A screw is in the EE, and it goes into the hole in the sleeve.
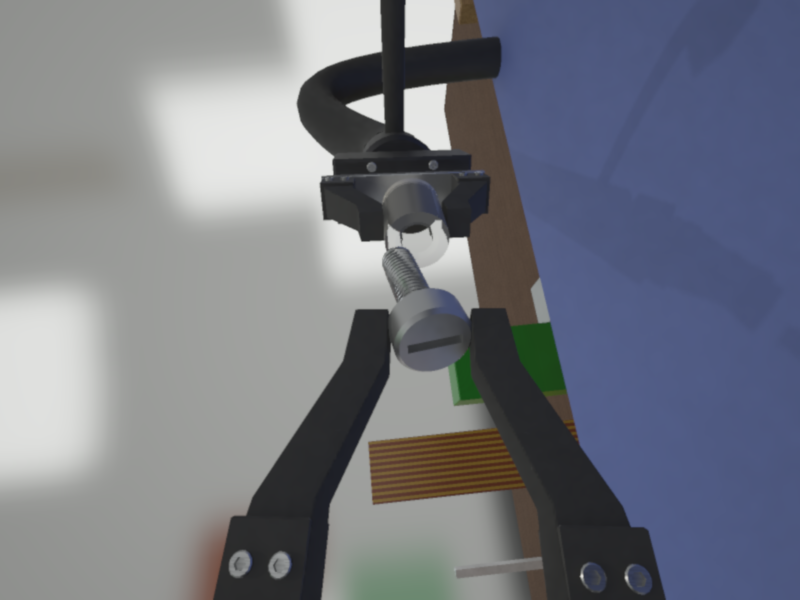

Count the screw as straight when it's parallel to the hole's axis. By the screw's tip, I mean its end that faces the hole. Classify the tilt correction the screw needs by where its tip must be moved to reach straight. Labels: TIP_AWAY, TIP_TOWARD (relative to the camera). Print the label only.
TIP_TOWARD
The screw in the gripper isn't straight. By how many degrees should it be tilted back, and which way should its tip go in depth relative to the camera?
3°, tip toward the camera
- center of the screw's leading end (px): (396, 259)
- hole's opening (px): (417, 241)
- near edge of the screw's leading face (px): (394, 246)
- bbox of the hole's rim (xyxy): [400, 227, 433, 255]
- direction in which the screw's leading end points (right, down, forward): [-0.22, -0.55, 0.80]
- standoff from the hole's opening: 12 mm
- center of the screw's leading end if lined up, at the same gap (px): (420, 258)
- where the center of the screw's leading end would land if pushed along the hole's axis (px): (395, 243)
